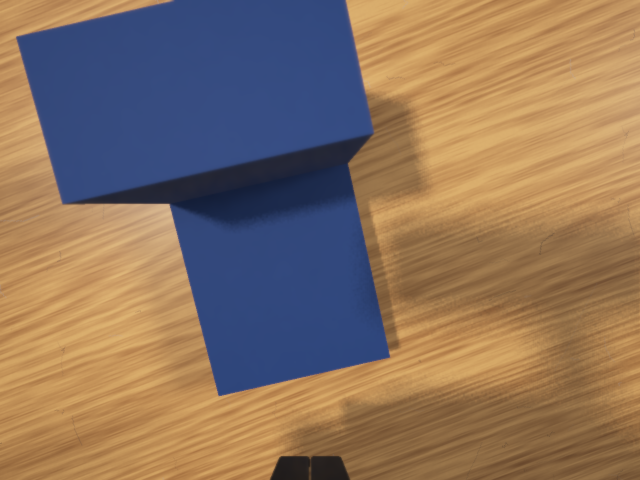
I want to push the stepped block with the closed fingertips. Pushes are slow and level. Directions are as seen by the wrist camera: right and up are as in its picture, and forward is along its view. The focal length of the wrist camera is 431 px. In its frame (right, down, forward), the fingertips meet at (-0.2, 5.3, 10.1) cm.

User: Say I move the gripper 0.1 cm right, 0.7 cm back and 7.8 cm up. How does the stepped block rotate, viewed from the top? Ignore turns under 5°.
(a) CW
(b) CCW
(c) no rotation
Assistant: b

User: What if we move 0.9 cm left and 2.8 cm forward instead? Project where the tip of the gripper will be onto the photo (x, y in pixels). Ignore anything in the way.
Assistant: (282, 418)

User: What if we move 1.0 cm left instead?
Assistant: (266, 467)

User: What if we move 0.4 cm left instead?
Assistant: (294, 467)
